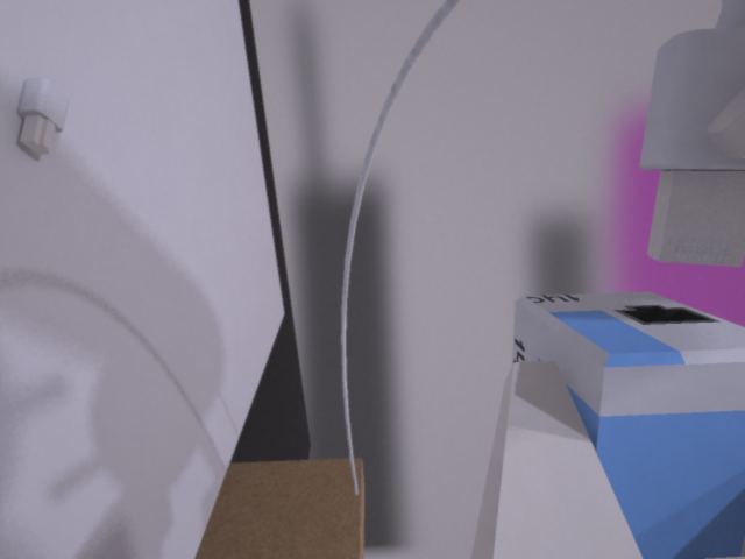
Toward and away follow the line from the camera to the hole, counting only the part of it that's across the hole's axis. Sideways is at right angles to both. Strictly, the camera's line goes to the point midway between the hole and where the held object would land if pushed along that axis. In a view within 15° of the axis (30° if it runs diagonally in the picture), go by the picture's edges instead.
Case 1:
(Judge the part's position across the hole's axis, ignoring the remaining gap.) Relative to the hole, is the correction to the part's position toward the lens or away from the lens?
Away from the lens

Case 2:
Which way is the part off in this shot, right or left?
It's off to the right.

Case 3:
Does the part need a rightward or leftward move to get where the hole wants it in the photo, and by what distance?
Leftward, 3 mm

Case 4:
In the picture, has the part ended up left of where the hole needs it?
No

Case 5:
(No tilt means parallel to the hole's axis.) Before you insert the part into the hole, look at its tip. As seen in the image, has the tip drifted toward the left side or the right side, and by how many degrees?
The left side, 2 degrees

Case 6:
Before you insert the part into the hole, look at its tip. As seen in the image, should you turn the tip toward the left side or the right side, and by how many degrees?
The right side, 2 degrees
